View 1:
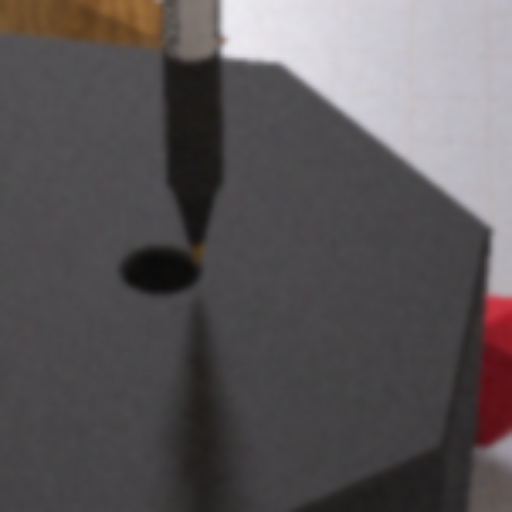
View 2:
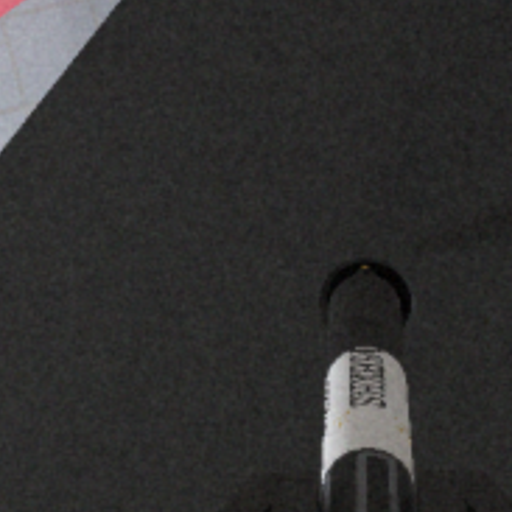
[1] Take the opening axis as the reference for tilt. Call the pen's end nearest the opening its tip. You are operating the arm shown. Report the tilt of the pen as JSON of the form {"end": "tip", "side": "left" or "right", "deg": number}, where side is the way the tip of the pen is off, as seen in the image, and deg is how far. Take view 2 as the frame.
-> {"end": "tip", "side": "left", "deg": 5.9}
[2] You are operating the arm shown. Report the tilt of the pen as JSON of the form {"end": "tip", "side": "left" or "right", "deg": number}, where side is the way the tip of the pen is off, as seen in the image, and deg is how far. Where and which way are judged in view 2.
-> {"end": "tip", "side": "left", "deg": 5.9}
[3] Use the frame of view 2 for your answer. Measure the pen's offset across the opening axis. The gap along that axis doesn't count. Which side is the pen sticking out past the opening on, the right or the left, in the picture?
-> left
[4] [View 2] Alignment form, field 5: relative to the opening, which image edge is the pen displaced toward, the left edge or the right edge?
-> Left edge
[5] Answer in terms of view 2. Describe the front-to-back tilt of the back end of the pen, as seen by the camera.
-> Leaning toward the camera
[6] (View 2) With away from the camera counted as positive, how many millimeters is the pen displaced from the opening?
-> -5 mm
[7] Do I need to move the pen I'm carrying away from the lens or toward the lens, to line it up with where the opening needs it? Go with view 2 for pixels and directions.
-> I need to move it away from the lens.
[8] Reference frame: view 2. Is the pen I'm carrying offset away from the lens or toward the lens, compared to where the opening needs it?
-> It's offset toward the lens.
